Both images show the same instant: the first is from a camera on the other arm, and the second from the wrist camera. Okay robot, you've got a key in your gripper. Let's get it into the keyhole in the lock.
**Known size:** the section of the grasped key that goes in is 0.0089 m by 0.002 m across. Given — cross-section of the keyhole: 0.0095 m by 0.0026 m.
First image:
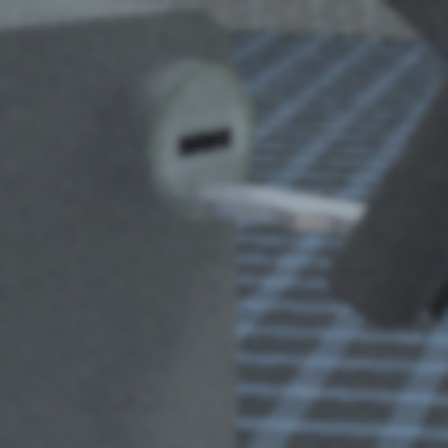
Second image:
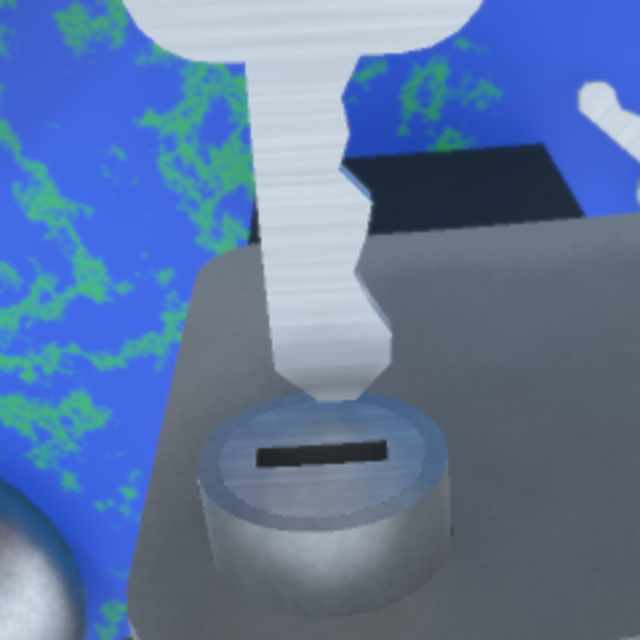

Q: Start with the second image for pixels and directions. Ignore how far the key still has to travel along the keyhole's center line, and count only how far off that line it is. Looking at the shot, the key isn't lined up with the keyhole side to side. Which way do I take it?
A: Left

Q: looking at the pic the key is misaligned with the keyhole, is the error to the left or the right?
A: to the right

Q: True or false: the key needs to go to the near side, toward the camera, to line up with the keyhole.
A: True

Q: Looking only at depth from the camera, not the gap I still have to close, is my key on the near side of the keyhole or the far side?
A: It's on the far side.

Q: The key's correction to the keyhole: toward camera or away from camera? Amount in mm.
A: Toward camera, 6.0 mm.
